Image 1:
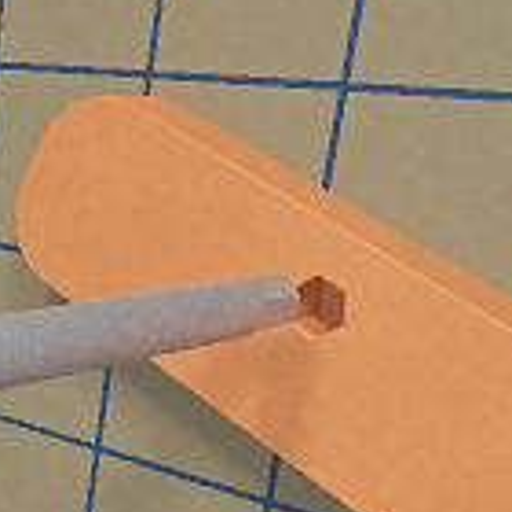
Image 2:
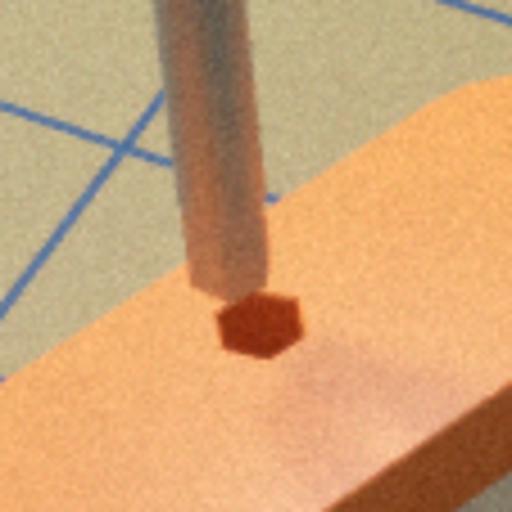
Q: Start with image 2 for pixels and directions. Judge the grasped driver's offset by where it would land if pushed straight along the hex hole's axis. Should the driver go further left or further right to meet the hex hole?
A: right
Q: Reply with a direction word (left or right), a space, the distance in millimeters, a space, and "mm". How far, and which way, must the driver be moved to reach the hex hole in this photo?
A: right 2 mm
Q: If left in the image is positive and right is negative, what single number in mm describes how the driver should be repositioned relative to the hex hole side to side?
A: -2 mm
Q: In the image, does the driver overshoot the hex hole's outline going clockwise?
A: Yes.
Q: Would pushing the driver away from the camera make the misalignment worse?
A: No
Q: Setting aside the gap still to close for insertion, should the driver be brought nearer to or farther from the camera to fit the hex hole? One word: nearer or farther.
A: farther
